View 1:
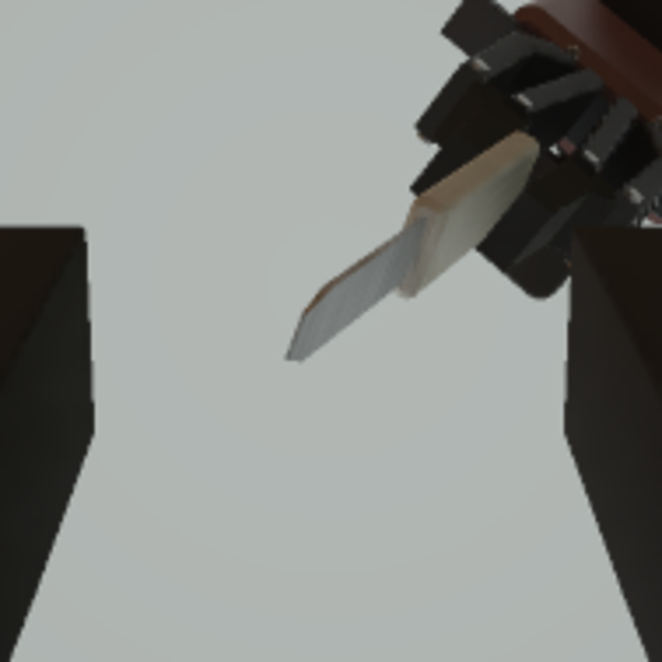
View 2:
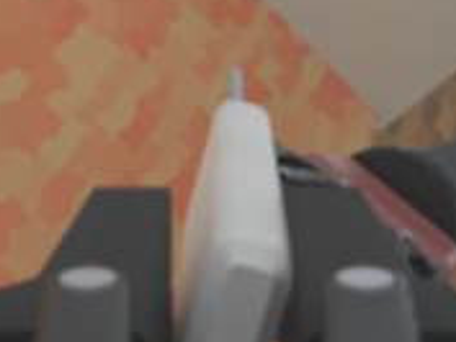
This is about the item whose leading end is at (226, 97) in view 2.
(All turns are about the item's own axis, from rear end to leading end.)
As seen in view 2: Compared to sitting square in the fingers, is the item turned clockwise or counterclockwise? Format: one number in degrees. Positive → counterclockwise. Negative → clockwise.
-15.4
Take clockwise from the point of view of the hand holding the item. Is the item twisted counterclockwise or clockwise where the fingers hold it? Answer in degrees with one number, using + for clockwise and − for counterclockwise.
15.4
